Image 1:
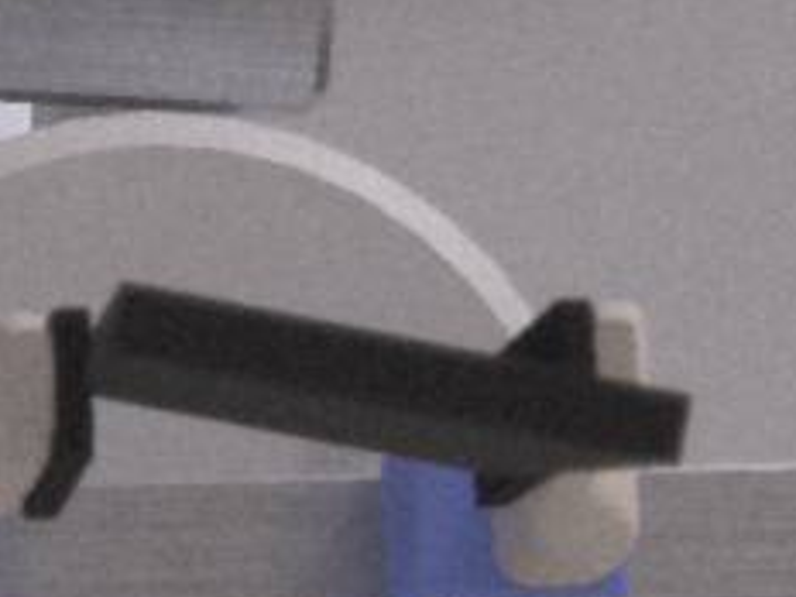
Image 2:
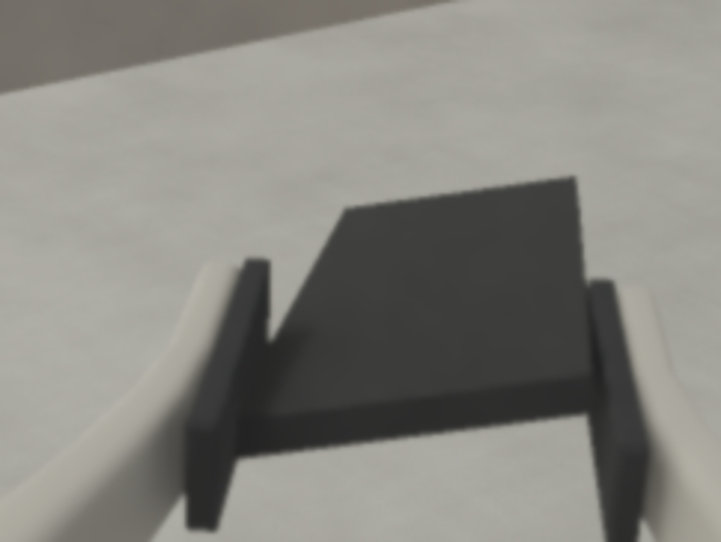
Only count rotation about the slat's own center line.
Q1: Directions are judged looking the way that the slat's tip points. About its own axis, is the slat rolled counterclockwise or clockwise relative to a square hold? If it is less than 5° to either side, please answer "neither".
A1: counterclockwise
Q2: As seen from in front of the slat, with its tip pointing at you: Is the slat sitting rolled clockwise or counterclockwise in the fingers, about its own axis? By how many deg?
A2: clockwise, 12°
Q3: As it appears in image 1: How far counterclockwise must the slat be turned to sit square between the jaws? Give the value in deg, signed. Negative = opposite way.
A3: 12
